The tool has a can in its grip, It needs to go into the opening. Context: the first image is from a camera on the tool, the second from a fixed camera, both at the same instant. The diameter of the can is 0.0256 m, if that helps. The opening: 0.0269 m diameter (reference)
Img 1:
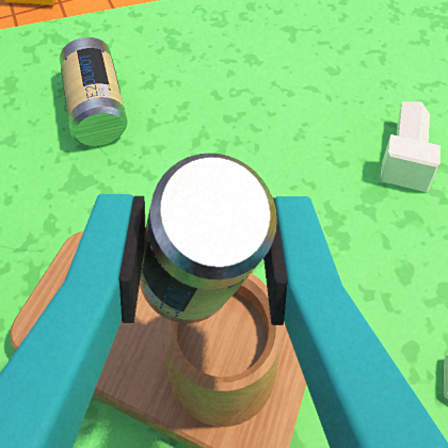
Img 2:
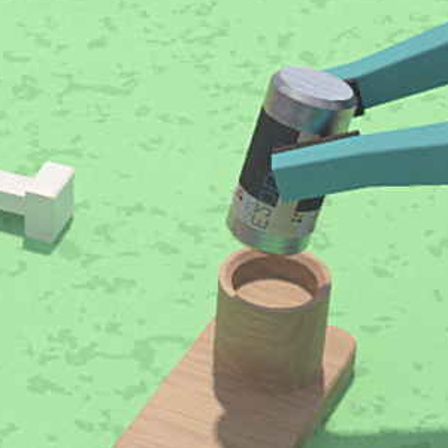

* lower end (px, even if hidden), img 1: (185, 272)
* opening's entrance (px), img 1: (222, 323)
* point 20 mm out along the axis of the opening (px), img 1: (221, 291)
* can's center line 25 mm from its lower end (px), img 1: (198, 246)
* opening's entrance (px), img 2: (275, 276)
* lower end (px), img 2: (265, 238)
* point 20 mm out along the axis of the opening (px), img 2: (280, 224)
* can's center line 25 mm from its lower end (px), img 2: (289, 163)
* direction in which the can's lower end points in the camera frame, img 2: [-0.24, 0.85, 0.48]
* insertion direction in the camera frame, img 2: [-0.01, 0.79, 0.62]
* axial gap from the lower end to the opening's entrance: 21.5 mm
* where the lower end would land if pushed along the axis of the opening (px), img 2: (259, 295)
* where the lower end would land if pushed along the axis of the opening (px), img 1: (188, 306)
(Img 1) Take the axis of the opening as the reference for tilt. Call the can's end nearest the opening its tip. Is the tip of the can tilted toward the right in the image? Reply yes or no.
no
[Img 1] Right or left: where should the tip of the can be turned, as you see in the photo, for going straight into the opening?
right
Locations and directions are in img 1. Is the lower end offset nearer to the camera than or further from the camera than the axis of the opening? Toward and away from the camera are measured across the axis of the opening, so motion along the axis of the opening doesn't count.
further
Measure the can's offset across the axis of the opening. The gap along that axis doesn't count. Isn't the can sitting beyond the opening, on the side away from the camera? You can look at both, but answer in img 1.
Yes
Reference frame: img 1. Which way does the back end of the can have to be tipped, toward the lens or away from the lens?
Away from the lens
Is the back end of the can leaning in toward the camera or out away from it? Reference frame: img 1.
toward
